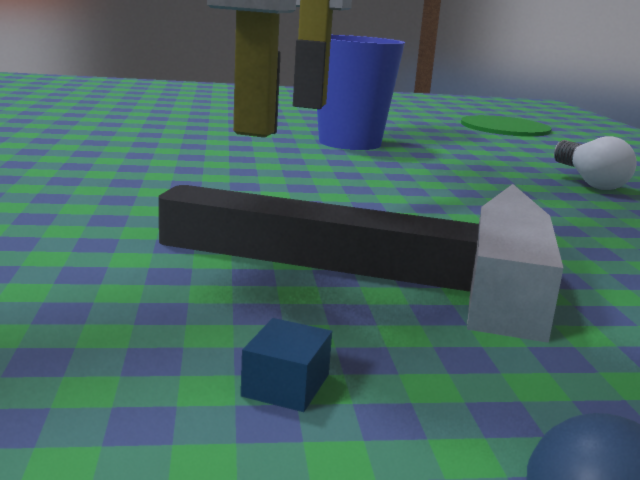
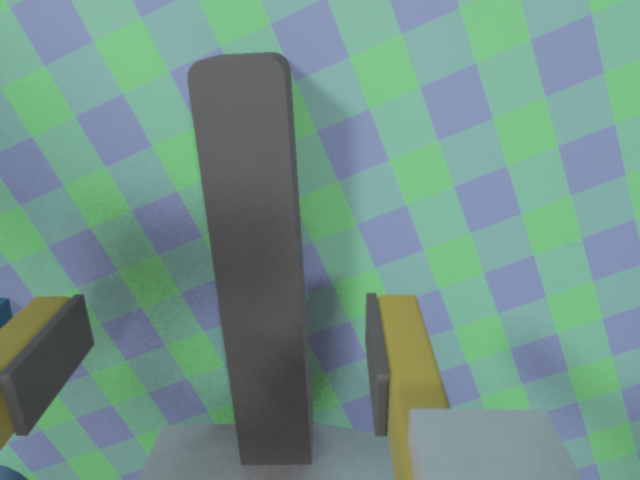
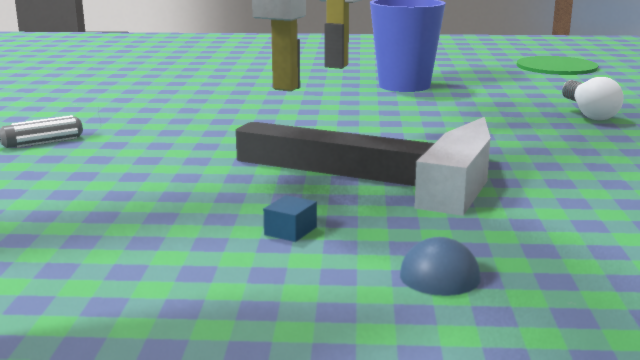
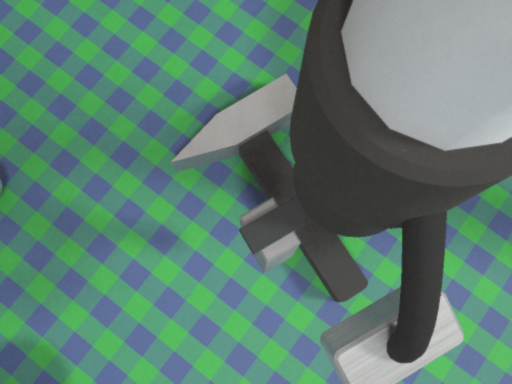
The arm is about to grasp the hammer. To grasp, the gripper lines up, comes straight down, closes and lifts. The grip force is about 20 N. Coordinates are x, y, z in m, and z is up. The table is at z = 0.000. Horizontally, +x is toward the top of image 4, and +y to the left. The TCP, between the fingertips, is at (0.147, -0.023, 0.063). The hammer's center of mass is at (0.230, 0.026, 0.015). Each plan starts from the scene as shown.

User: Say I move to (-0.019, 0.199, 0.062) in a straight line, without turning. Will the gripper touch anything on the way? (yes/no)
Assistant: yes

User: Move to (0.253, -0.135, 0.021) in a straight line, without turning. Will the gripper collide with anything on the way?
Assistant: No.

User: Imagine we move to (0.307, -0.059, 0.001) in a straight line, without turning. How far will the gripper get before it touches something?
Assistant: About 0.122 m

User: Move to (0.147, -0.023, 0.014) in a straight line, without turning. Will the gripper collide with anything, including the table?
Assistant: No

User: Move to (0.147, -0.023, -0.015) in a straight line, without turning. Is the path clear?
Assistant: No
